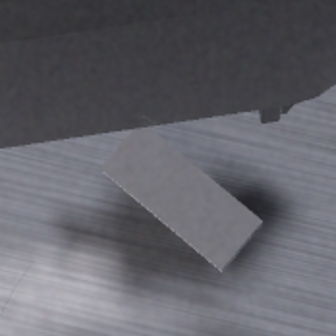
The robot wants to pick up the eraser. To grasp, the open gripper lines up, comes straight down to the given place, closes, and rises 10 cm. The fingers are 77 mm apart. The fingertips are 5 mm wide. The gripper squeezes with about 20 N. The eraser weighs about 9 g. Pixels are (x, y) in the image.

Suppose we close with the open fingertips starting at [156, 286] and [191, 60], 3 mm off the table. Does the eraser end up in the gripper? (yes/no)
yes
